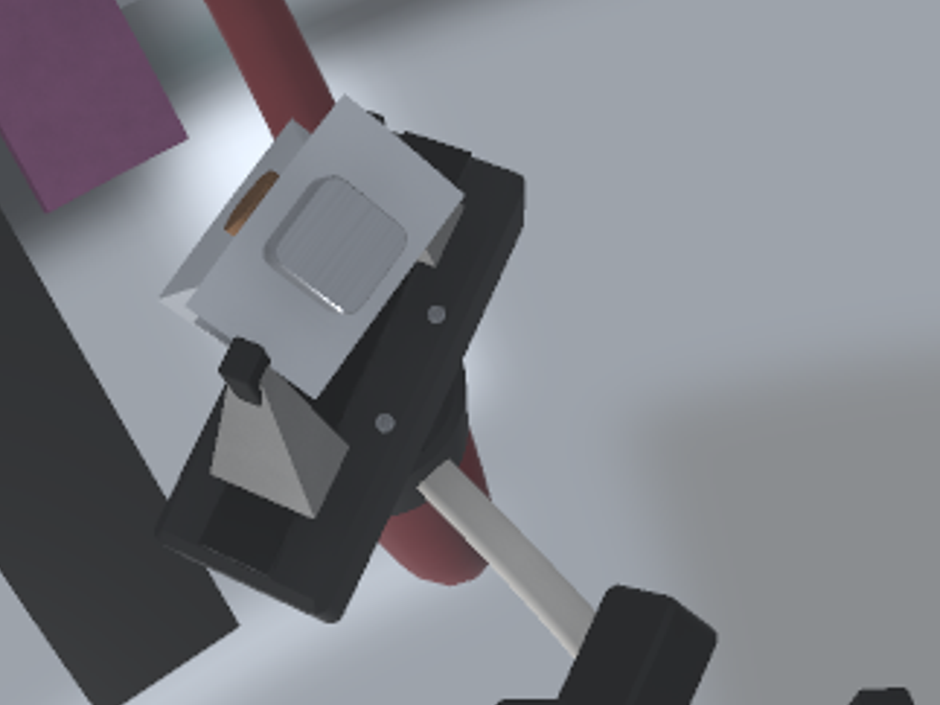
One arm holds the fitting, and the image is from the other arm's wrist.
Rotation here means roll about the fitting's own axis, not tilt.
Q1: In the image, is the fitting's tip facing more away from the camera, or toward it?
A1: Toward
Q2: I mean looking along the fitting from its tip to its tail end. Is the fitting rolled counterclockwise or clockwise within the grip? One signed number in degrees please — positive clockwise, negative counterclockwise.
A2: +6
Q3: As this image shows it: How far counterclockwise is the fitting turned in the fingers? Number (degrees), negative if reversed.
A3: -6
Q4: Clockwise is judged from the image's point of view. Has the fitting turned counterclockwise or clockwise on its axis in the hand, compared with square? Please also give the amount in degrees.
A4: Clockwise, 6°
